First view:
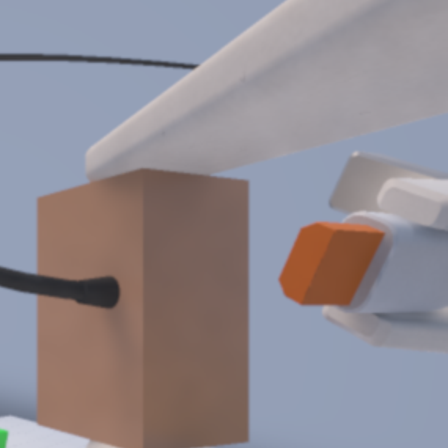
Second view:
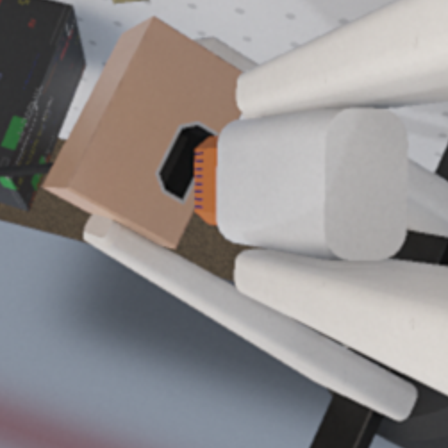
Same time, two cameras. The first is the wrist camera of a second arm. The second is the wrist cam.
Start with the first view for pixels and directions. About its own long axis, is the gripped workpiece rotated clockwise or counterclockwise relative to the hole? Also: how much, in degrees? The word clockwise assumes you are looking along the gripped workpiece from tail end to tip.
counterclockwise, 28°
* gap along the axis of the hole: 28.7 mm
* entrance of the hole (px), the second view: (184, 159)
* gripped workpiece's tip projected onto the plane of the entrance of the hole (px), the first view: (199, 256)
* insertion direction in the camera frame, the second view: [-0.27, -0.01, 0.96]
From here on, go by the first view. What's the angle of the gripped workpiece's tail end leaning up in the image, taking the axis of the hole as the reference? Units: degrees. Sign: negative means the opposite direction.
0
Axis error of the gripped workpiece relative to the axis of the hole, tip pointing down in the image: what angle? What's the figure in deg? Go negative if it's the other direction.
0
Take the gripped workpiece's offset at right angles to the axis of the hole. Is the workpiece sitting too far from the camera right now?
Yes
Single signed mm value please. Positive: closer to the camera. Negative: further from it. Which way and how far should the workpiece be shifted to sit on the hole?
3.9
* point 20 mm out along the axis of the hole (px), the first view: (288, 295)
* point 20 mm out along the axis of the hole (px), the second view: (222, 157)
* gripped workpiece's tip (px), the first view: (303, 261)
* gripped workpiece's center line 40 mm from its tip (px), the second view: (331, 183)
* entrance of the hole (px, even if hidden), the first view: (214, 293)
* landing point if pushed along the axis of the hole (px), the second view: (158, 179)
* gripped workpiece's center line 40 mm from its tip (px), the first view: (419, 265)
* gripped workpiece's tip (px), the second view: (212, 180)
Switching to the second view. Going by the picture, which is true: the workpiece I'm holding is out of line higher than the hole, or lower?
lower
